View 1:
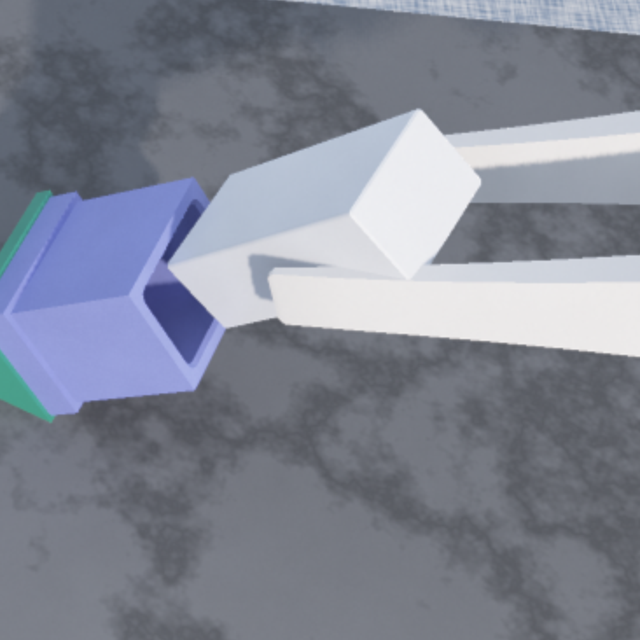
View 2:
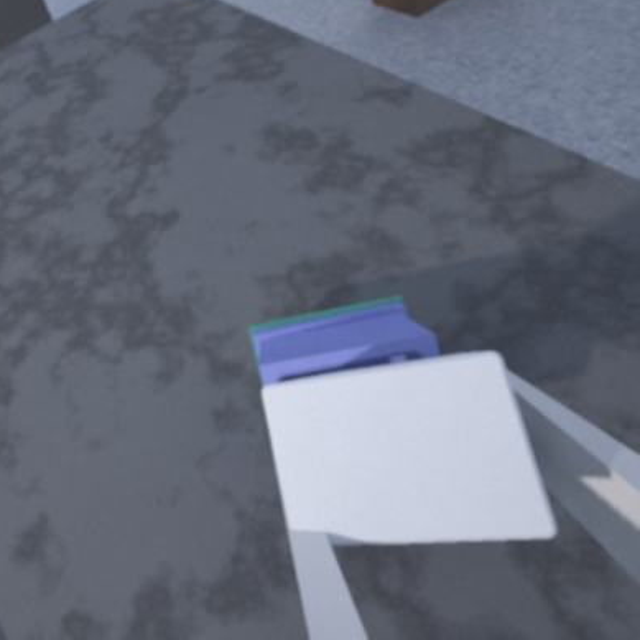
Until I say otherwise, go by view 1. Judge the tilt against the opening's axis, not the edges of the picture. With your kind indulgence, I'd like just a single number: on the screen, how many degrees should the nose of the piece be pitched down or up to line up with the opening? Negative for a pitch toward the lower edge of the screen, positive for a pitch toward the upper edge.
+4°

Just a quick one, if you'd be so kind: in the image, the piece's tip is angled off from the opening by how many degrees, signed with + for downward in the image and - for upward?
+4°

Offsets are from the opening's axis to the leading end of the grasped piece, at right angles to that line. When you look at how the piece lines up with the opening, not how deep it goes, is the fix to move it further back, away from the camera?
No

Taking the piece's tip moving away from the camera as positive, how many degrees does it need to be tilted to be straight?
-16°

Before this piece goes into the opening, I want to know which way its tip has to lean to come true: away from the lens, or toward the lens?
Toward the lens

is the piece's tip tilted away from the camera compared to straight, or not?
yes

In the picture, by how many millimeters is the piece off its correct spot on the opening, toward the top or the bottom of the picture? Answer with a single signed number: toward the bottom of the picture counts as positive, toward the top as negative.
-6 mm

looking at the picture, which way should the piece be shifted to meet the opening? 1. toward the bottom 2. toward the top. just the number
1

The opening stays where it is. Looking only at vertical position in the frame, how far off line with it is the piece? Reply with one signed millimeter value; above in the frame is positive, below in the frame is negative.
+6 mm
